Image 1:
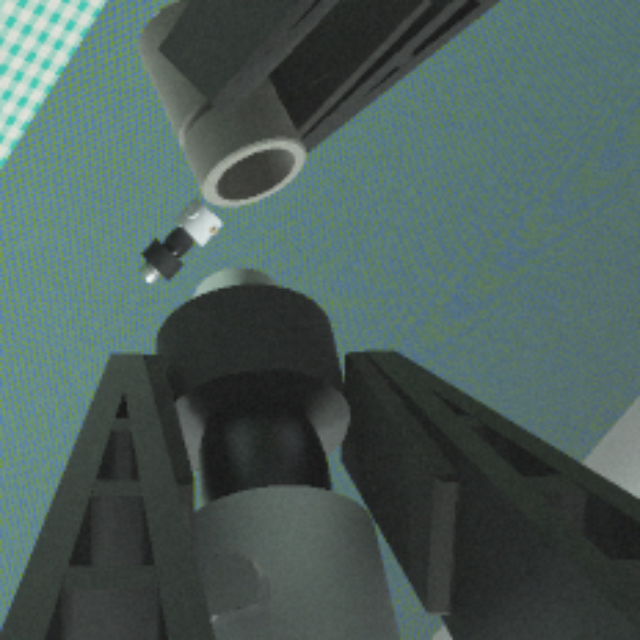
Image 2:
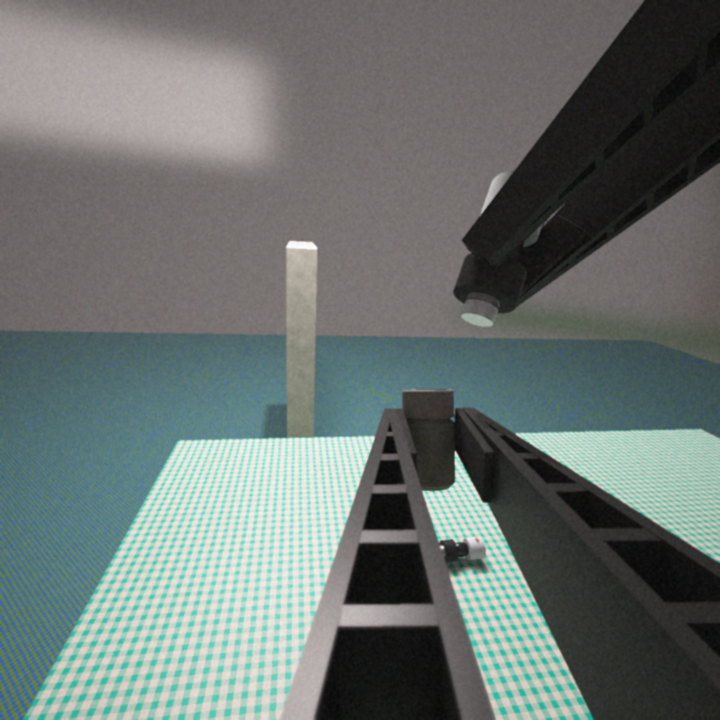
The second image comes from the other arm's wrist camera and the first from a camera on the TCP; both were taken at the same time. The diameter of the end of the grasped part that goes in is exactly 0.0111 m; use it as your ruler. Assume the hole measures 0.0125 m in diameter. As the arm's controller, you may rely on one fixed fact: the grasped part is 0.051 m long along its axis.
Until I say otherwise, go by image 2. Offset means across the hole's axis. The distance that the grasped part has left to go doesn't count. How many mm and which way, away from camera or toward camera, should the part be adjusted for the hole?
8.5 mm toward the camera.

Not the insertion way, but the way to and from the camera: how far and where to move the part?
8.5 mm closer to the camera

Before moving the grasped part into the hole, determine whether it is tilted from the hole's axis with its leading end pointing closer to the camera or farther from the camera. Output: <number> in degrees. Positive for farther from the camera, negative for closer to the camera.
-11

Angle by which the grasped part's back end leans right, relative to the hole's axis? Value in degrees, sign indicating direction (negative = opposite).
19

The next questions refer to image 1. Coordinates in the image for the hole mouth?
[255, 175]

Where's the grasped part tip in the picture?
[236, 296]

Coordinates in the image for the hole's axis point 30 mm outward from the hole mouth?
[341, 352]

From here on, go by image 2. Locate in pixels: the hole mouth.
[427, 389]

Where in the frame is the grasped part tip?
[476, 320]

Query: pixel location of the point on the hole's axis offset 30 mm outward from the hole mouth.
[425, 297]

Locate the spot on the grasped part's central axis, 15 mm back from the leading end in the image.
[490, 280]

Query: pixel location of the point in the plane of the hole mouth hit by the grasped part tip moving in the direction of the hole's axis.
[478, 389]

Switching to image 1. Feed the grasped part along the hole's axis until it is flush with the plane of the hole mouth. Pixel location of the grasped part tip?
[171, 152]
